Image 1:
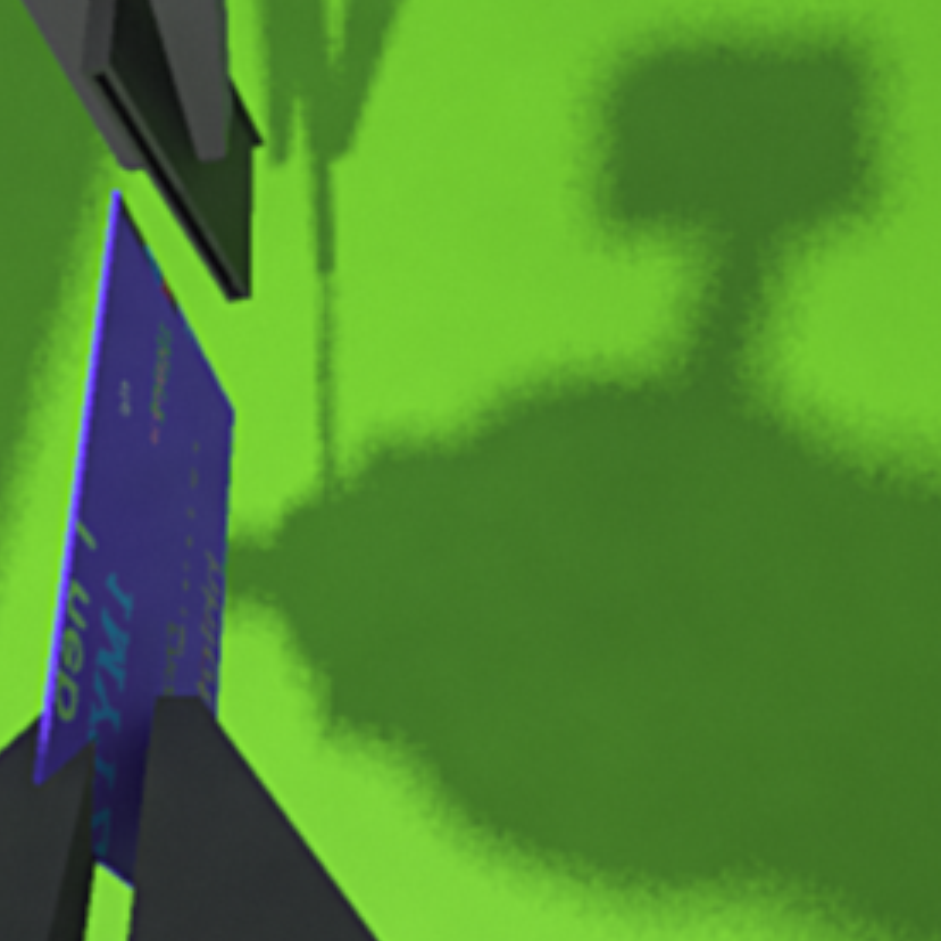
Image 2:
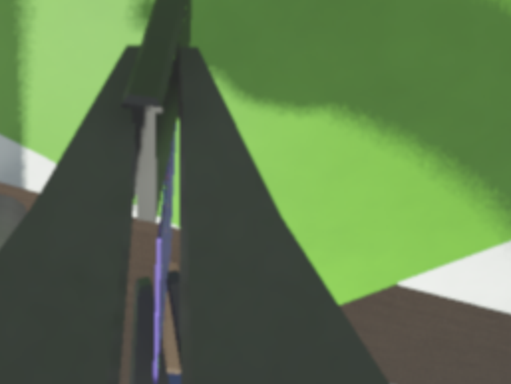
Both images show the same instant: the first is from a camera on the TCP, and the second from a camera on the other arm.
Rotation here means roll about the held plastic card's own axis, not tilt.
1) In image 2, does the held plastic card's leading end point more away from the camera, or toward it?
toward
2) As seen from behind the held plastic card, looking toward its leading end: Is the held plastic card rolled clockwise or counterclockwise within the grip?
counterclockwise
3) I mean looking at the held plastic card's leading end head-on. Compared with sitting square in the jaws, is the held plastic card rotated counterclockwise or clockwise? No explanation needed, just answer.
clockwise
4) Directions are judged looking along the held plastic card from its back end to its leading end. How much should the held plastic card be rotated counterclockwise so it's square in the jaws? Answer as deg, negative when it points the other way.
-18.7
